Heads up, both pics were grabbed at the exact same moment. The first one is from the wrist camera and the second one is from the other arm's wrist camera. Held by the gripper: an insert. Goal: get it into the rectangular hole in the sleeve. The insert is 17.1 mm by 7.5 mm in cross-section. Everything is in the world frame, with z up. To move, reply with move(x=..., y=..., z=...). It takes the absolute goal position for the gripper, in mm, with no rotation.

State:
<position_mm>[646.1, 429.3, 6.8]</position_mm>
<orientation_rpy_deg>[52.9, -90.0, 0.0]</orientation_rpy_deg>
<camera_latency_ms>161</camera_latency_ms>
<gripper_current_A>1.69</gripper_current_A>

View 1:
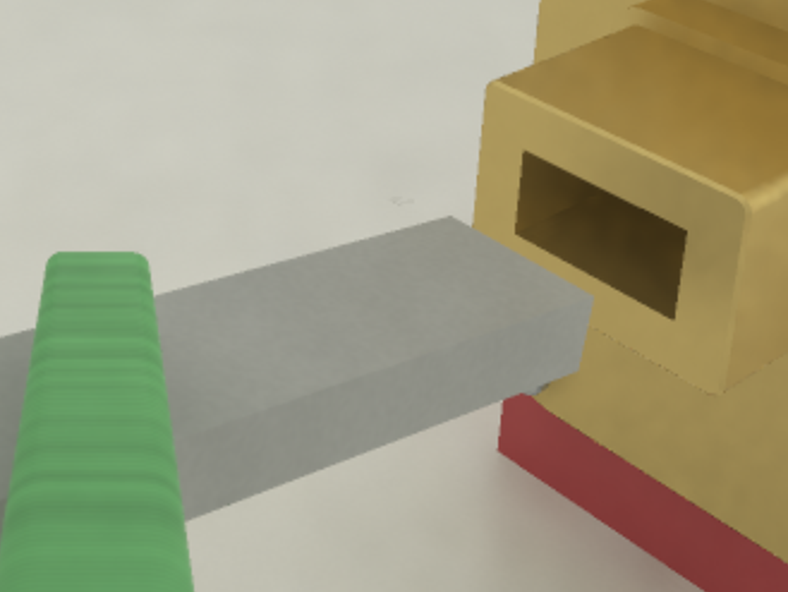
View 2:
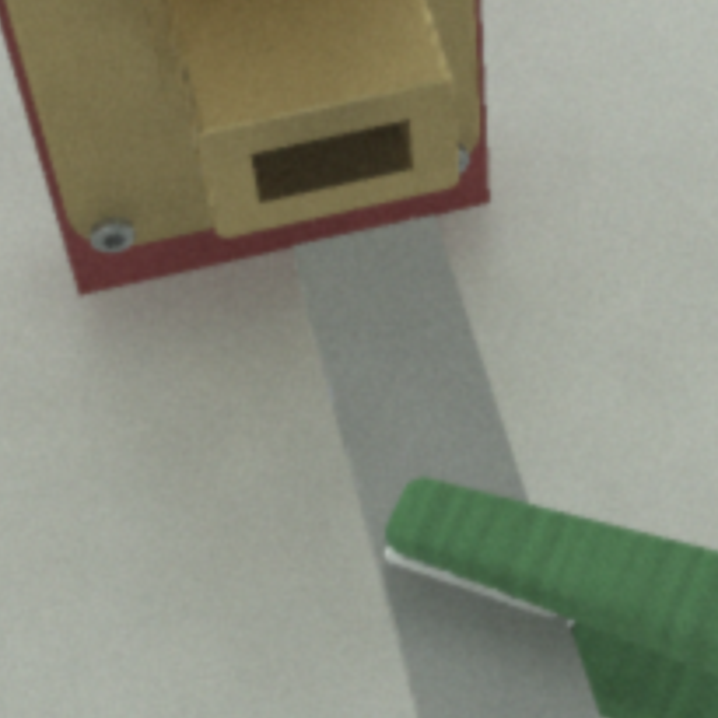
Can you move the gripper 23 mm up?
move(x=646.1, y=429.3, z=29.8)
